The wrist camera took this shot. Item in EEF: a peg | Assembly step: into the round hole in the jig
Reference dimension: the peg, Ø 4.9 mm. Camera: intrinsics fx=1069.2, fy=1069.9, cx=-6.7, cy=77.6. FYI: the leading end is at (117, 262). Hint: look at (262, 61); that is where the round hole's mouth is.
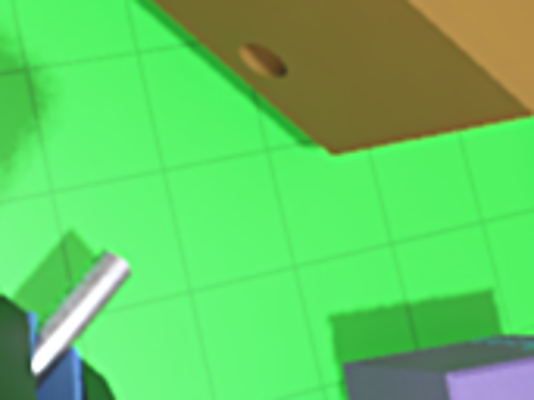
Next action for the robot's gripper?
Tilt the peg's back end 6° right, pivoting on its leading end. Shift the peg 1.1 mm right and 4.0 mm to the near side. Then guide it straight in.

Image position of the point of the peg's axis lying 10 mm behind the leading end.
(65, 323)

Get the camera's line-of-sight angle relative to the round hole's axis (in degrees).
62°

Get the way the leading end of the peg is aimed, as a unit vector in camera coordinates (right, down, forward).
[0.66, -0.68, 0.32]

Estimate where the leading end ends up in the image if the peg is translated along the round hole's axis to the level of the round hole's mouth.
(247, 68)
